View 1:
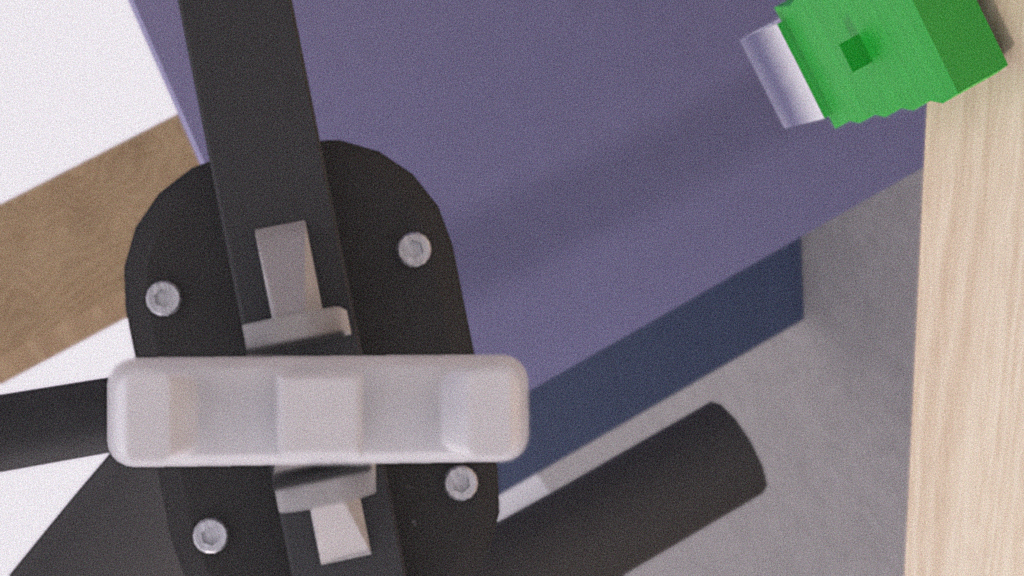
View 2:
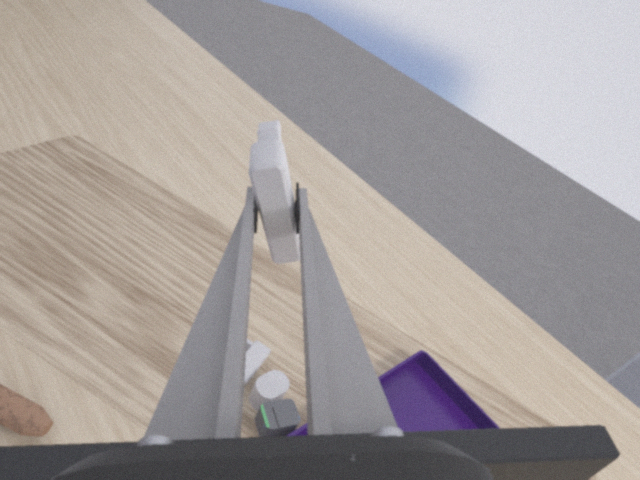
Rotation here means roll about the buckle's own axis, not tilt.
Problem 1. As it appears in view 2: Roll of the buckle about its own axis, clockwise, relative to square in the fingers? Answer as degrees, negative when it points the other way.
-10.9
